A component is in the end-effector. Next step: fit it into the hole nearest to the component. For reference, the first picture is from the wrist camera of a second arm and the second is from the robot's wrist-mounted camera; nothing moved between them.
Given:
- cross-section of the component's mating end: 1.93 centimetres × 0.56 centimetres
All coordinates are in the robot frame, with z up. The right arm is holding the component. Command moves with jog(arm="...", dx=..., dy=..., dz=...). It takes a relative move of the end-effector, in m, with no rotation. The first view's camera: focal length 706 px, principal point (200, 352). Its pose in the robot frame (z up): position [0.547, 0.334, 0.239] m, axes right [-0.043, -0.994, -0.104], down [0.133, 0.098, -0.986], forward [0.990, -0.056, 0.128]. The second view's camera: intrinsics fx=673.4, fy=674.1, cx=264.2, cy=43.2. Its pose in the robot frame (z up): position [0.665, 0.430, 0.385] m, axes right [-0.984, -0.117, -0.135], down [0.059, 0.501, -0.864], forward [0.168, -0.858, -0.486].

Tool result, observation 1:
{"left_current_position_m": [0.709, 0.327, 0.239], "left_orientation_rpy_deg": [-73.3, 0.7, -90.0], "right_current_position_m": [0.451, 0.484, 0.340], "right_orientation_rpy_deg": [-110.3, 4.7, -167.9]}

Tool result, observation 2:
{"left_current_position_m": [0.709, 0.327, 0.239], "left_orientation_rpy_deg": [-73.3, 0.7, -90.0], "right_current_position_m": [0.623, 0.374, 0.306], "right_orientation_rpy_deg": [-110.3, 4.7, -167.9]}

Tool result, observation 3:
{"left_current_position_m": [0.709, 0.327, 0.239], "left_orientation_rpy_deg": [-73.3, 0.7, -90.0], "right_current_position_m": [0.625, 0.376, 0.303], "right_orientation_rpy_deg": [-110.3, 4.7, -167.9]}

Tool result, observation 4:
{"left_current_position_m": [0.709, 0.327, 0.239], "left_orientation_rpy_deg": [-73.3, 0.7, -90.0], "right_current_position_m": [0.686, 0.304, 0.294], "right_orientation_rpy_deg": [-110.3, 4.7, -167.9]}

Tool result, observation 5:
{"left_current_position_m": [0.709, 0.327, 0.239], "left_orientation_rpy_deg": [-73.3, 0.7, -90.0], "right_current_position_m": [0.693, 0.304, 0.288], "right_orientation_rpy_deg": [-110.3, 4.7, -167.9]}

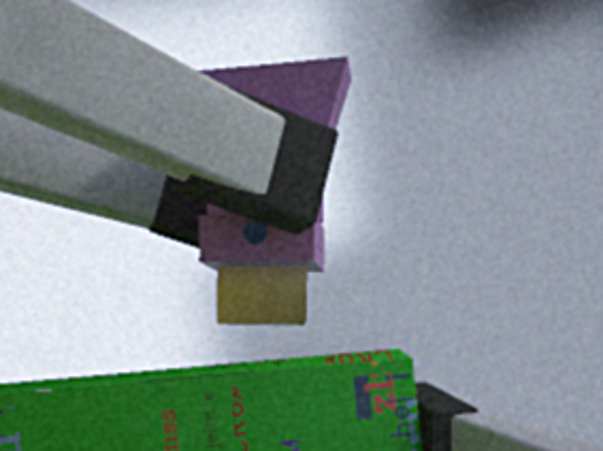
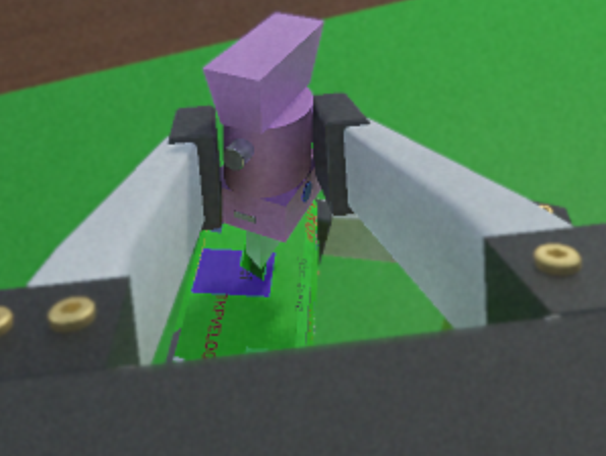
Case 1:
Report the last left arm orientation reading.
[-73.3, 0.7, -90.0]
